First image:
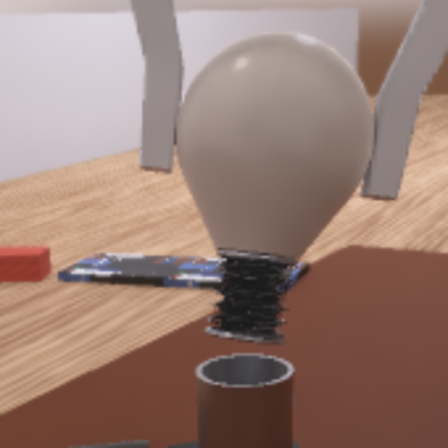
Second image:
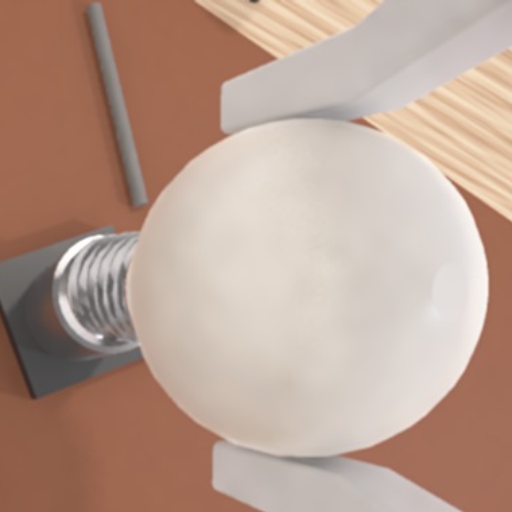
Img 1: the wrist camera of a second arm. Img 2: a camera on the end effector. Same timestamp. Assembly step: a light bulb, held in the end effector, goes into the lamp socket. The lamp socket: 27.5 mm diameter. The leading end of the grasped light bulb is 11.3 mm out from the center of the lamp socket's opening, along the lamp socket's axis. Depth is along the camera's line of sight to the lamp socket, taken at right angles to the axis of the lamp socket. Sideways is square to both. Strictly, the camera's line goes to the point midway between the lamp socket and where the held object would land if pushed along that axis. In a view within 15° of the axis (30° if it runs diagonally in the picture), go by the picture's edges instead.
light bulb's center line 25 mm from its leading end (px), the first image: (256, 257)
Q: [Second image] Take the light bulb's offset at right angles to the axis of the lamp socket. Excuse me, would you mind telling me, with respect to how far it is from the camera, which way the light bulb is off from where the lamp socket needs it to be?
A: Too near the camera
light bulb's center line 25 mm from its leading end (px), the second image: (173, 288)
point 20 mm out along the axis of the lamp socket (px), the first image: (243, 308)
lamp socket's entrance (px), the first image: (244, 369)
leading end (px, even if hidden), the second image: (109, 287)
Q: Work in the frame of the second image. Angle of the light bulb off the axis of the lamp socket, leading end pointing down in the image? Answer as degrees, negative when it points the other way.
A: -14.2
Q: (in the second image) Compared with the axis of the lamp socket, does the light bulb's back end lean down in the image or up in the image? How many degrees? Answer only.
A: 14.2 deg down
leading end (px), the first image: (244, 339)
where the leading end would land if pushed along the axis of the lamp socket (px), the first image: (245, 374)
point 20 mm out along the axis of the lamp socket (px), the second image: (137, 281)
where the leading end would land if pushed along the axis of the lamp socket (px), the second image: (95, 294)
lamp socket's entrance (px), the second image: (109, 293)
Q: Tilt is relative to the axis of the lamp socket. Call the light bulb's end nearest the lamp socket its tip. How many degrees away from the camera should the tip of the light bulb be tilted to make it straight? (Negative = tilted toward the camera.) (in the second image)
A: 9.3°
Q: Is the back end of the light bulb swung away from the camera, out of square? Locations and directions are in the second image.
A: Yes
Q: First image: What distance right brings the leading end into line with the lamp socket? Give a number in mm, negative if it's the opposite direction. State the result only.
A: 0
